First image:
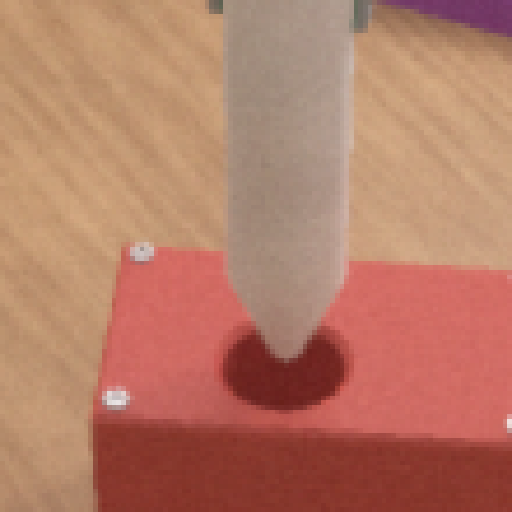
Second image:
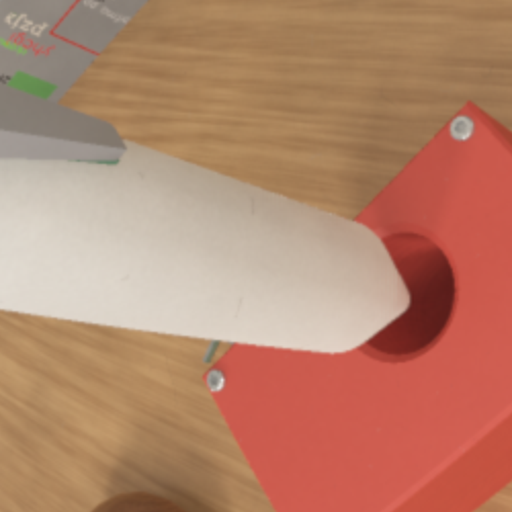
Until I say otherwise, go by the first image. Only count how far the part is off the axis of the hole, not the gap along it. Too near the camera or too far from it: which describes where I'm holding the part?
Too far from it.
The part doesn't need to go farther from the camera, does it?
No, it doesn't.
